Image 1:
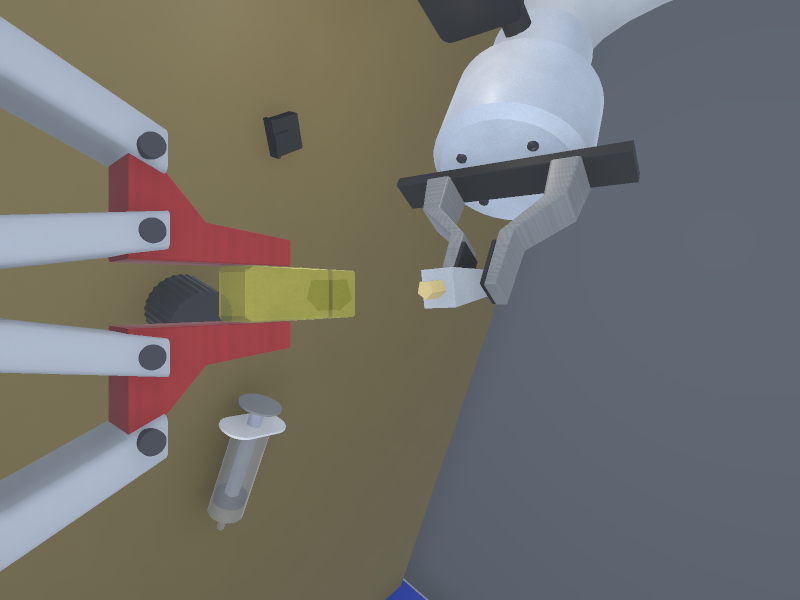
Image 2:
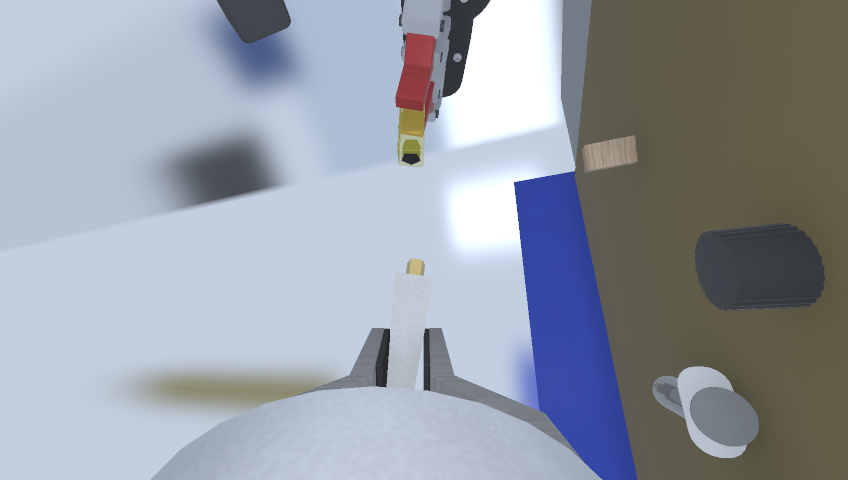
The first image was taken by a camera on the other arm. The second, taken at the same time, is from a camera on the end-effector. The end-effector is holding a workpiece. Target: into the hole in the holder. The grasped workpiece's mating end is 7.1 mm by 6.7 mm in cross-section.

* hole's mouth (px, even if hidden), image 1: (339, 293)
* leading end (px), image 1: (424, 289)
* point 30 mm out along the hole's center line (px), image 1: (402, 293)
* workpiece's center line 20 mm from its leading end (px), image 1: (455, 286)
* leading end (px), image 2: (416, 261)
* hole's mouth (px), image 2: (410, 158)
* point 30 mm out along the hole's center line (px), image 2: (408, 218)
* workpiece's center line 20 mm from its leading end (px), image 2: (410, 311)
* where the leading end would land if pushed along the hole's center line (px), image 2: (419, 157)
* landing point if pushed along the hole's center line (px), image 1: (329, 288)
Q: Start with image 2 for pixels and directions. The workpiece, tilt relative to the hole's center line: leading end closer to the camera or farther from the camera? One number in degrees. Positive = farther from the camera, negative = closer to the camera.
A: 4
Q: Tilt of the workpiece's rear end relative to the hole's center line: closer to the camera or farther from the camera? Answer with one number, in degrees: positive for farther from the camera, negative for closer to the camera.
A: -4
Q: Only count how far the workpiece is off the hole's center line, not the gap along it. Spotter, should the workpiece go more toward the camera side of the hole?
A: No
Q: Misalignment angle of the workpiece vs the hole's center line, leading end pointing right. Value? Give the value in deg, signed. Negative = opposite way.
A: 5
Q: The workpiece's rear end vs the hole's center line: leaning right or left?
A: left
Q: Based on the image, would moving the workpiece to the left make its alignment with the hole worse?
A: No
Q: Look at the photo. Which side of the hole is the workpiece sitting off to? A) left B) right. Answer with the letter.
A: B
